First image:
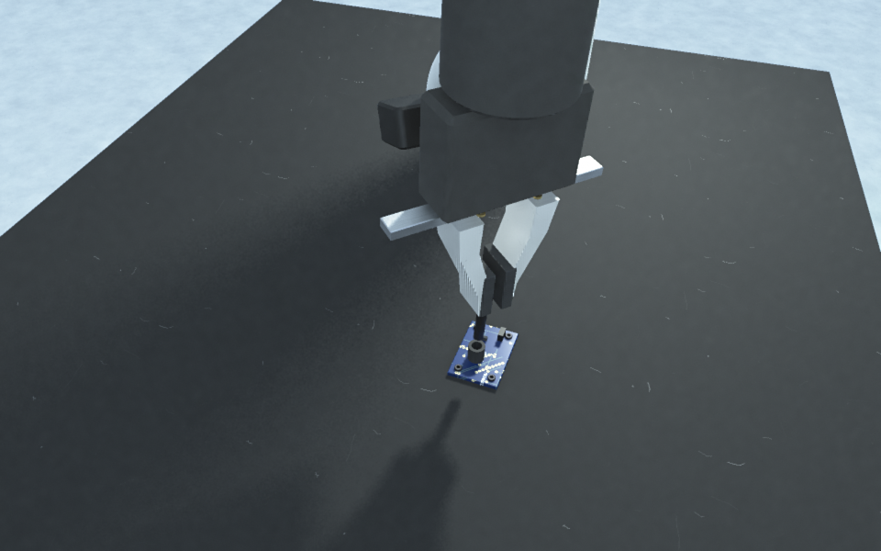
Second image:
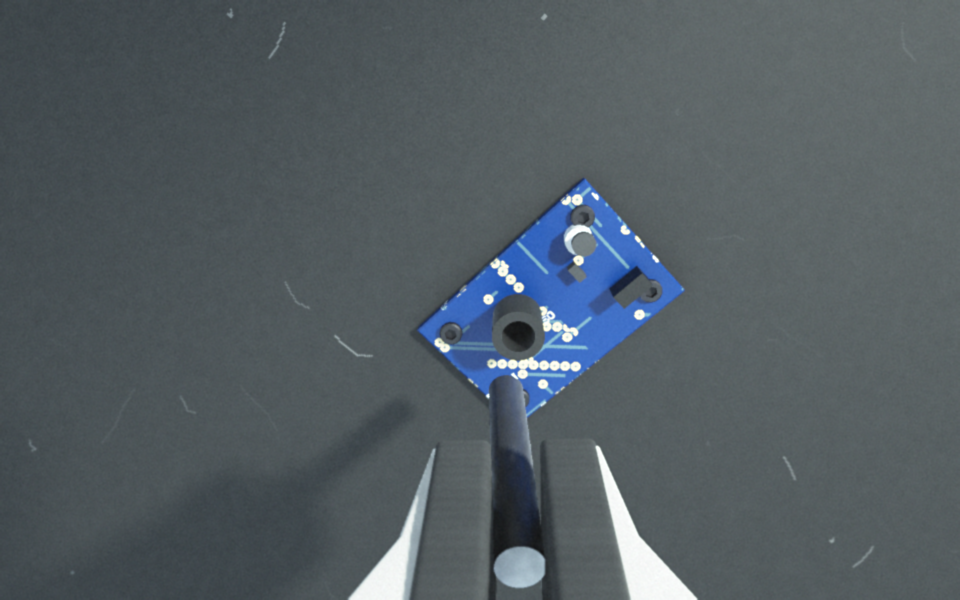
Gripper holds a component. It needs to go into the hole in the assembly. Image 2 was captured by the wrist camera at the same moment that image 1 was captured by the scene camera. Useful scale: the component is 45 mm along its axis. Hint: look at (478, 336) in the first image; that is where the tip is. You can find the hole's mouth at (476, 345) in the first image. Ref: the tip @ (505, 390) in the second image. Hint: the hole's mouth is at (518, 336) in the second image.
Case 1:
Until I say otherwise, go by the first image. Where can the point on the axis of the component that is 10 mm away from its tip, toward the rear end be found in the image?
(480, 325)
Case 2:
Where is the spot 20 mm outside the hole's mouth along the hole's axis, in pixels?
(478, 324)
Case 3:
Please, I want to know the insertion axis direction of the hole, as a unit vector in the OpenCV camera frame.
[-0.03, 0.74, 0.67]
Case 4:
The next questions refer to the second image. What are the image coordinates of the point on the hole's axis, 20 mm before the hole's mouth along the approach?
(520, 380)
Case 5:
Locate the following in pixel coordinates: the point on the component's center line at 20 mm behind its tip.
(510, 452)
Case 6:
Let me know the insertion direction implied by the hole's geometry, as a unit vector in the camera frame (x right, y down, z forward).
[0.03, -0.33, 0.94]
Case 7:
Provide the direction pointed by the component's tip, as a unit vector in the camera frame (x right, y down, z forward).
[-0.01, -0.36, 0.93]
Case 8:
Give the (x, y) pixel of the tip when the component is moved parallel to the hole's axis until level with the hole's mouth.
(505, 358)
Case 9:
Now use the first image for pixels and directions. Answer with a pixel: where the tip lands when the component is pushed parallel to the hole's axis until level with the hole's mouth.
(476, 352)
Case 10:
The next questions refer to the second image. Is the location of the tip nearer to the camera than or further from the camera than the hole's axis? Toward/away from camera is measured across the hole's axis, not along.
Further
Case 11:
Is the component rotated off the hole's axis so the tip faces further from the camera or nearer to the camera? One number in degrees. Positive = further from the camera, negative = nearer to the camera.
-2
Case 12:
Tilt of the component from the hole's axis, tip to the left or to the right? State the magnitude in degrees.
Left, 2°
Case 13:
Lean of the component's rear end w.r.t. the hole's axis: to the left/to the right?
Right
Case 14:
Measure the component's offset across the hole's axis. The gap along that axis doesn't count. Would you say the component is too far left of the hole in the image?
Yes
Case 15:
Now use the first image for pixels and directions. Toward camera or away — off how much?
6 mm toward the camera.
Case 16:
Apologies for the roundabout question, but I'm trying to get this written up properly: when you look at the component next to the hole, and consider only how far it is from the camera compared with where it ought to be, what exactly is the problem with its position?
It's too close to the camera
